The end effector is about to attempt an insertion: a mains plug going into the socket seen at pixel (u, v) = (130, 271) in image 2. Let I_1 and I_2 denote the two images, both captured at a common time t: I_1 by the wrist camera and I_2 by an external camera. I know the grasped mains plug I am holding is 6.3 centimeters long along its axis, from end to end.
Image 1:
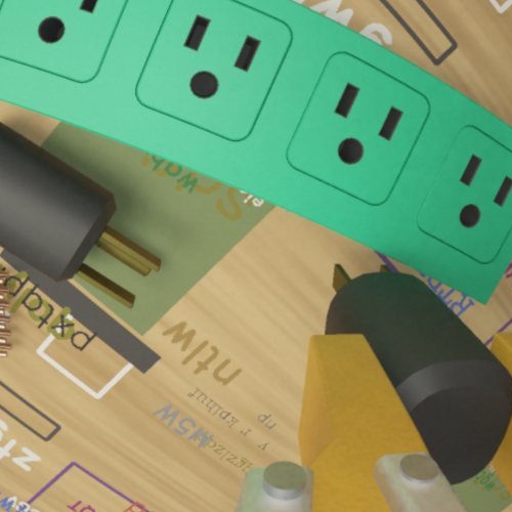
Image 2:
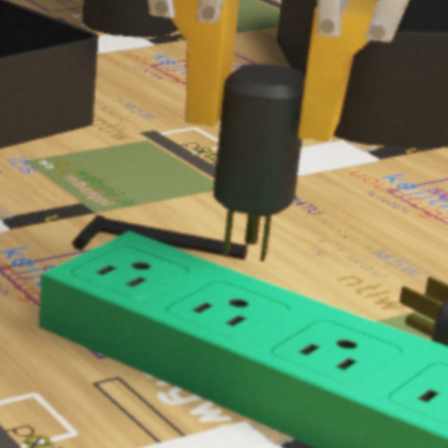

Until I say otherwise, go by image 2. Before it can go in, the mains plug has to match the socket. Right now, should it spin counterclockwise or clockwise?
clockwise
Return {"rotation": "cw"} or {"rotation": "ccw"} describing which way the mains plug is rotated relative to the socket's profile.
{"rotation": "ccw"}
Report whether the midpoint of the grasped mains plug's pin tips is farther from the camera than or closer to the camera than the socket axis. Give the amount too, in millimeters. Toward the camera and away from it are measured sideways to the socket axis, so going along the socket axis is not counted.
farther, 20.8 mm
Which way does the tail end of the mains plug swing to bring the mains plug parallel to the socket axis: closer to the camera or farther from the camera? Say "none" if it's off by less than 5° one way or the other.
none
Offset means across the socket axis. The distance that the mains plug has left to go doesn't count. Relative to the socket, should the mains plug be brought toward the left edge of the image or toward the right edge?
It should be brought toward the left edge.
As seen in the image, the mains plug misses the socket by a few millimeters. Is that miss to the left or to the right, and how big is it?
To the right, 38.4 mm
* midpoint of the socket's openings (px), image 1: [479, 197]
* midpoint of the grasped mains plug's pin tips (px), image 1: [356, 292]
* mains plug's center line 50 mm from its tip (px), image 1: [426, 398]
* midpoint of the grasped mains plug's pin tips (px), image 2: [247, 249]
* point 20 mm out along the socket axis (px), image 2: [134, 216]
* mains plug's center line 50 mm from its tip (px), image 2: [263, 111]
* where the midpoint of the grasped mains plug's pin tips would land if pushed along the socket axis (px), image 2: [246, 255]
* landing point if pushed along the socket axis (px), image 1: [354, 289]
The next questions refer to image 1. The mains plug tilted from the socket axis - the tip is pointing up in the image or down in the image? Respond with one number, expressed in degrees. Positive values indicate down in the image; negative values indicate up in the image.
0
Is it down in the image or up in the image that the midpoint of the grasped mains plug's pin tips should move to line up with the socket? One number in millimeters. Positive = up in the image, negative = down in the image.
27.5
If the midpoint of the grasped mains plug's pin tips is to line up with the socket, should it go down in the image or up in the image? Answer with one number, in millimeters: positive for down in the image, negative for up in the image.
-27.5
